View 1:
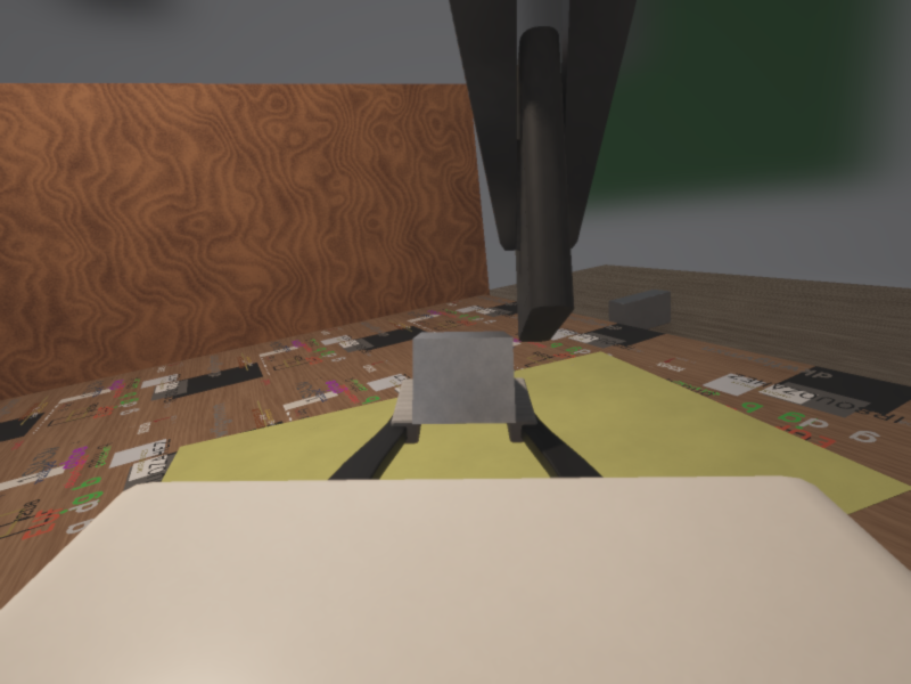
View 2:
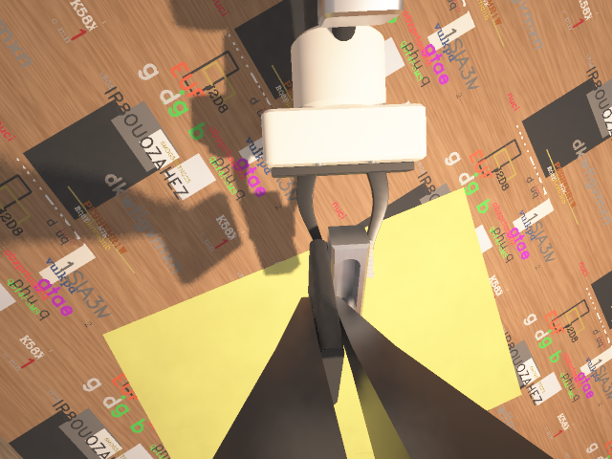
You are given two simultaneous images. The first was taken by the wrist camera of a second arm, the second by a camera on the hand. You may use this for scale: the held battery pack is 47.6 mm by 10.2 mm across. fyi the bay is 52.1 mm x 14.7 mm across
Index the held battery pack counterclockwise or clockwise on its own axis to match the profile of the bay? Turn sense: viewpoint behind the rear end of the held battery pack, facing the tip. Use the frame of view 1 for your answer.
counterclockwise
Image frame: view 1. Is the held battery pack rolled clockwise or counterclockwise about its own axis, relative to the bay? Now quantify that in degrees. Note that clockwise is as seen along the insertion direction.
3° clockwise
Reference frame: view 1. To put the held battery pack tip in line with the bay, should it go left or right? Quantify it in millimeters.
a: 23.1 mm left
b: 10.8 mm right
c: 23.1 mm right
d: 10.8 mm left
a
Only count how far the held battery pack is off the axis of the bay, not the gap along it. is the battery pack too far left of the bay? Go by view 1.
no
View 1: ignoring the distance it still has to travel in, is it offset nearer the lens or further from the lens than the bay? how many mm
nearer the lens, 20.5 mm
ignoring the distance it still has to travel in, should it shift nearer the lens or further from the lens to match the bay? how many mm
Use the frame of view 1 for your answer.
further from the lens, 20.5 mm
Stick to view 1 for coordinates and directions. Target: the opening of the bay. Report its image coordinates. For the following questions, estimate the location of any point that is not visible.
(464, 352)
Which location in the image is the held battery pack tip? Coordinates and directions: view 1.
(542, 327)
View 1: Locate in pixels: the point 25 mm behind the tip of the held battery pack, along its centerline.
(538, 241)
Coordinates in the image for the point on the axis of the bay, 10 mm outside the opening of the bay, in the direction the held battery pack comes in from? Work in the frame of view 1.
(464, 322)
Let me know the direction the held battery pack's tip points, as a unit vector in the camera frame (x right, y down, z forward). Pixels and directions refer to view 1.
[0.01, 0.99, -0.17]
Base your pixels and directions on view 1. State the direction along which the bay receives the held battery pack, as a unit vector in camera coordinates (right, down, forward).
[0.01, 0.99, -0.17]
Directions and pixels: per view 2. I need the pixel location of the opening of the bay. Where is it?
(347, 288)
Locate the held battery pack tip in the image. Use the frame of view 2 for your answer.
(316, 269)
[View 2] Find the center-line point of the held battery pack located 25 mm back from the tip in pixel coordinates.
(320, 298)
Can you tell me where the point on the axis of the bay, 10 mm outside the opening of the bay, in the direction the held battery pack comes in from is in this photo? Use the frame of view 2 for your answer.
(350, 299)
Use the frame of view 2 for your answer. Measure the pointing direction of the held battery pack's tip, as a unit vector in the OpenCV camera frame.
[-0.06, -0.57, 0.82]
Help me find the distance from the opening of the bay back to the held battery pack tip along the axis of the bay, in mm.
3.3
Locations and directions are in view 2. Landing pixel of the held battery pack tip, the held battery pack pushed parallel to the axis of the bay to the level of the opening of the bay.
(316, 265)
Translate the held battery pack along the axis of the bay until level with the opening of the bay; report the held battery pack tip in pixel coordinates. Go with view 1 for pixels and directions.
(542, 339)
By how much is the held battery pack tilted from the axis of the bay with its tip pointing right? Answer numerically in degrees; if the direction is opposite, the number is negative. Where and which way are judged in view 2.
0
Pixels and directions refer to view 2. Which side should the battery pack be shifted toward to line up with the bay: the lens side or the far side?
the far side
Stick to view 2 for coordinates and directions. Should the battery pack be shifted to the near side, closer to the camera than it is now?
No
